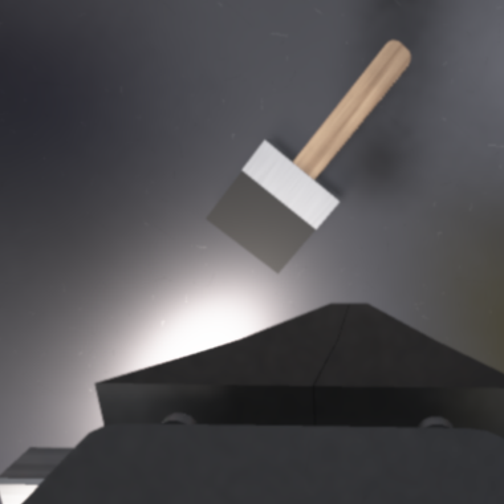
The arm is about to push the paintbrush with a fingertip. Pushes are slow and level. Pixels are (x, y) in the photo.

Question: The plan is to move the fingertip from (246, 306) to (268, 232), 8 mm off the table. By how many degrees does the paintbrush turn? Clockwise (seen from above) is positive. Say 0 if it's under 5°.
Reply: 0
